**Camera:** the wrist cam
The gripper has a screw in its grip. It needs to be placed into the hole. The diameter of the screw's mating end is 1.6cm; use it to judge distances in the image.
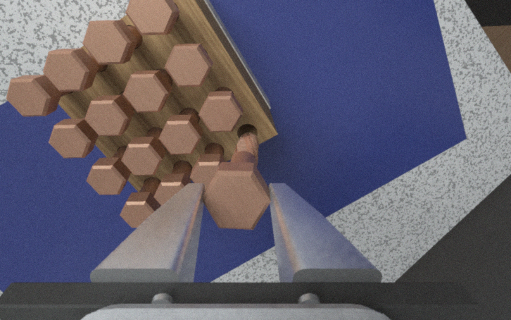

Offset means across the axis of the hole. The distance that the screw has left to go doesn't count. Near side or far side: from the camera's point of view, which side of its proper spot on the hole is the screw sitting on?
Far side
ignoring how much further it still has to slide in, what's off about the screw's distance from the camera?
it's too far
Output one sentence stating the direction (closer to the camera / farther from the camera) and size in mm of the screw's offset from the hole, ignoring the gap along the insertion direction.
The screw is 1.5 mm farther from the camera.
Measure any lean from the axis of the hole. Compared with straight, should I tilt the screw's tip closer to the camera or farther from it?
Closer to the camera.
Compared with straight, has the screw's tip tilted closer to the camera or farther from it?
Farther from the camera.
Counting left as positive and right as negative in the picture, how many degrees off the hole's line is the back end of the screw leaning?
5°
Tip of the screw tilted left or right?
Right
